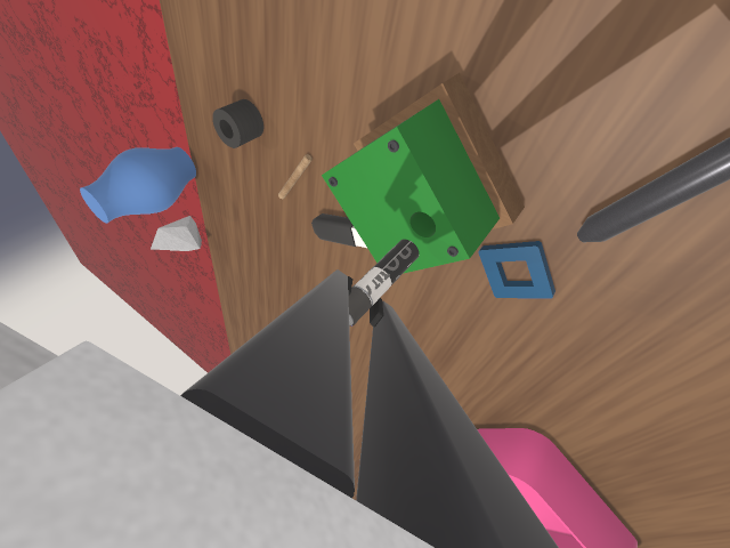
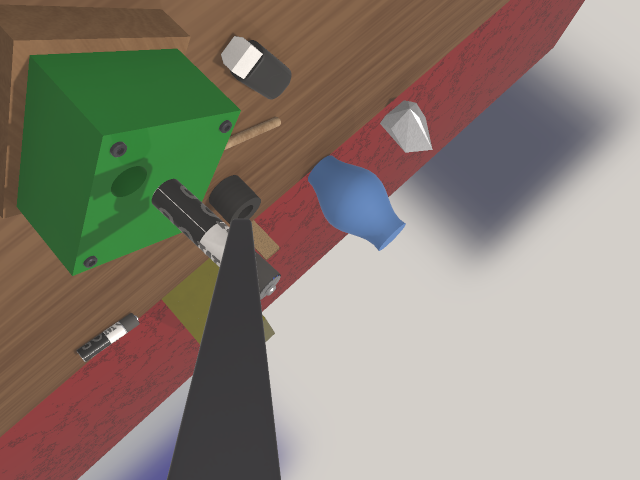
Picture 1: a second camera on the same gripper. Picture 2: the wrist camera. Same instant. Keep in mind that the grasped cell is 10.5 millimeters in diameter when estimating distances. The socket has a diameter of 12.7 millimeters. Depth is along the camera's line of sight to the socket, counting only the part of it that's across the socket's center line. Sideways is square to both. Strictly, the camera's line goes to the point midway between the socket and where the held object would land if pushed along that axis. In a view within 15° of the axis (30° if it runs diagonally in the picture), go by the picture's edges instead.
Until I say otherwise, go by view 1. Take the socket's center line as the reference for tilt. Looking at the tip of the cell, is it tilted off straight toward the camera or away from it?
Toward
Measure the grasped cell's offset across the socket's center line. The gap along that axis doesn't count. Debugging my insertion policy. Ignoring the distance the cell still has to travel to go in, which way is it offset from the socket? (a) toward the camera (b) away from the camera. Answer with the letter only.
b
